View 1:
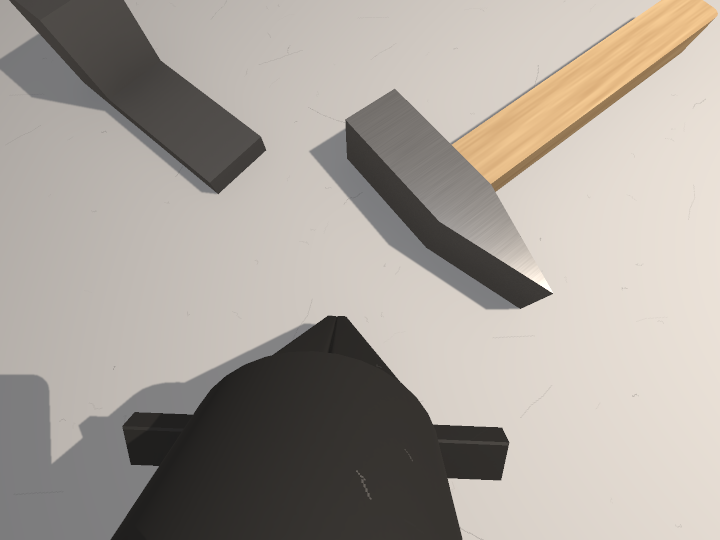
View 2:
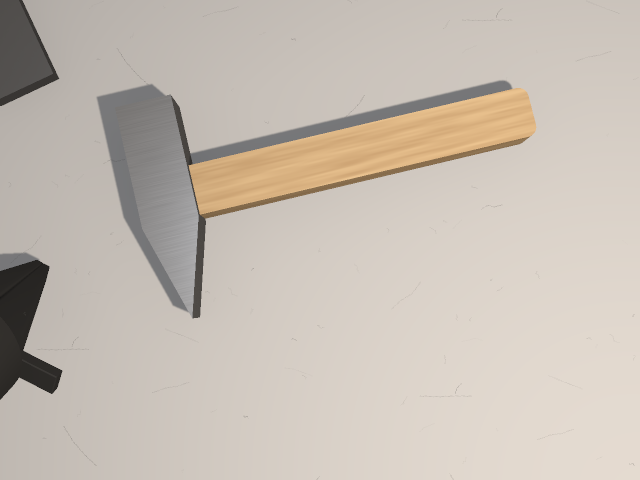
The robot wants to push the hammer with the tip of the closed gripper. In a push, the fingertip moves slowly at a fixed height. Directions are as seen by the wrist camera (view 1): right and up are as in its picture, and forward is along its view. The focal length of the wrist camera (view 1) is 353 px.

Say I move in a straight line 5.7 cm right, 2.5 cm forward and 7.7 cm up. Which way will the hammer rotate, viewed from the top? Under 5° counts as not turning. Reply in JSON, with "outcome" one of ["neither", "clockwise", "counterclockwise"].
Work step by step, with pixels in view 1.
The push goes from (336, 326) to (452, 166).
In view 1, it goes mostly up.
The center of mass is at (445, 179).
The push's line passes through the center of mass.
Pushing up, through the center of mass, slides it with almost no turn.
Answer: {"outcome": "neither"}
